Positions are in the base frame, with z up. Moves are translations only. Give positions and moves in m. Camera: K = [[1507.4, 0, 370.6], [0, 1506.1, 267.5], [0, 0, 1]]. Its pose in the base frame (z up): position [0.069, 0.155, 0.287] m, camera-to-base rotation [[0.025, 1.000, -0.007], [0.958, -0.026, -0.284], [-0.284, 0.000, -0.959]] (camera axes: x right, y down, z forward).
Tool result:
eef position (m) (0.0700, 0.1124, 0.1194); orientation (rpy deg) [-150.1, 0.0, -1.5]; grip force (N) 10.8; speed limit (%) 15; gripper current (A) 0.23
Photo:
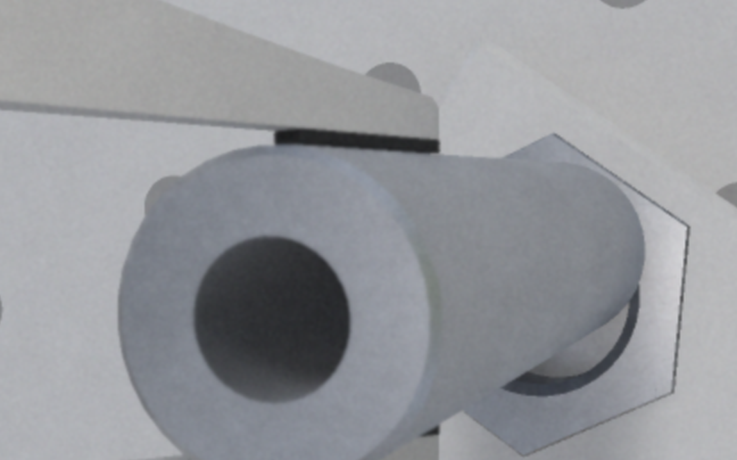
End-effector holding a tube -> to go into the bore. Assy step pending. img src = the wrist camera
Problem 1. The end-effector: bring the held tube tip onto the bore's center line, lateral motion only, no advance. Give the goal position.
(0.0777, 0.1088, 0.1194)

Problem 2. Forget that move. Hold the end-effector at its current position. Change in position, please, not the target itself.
(0.0000, 0.0000, 0.0000)
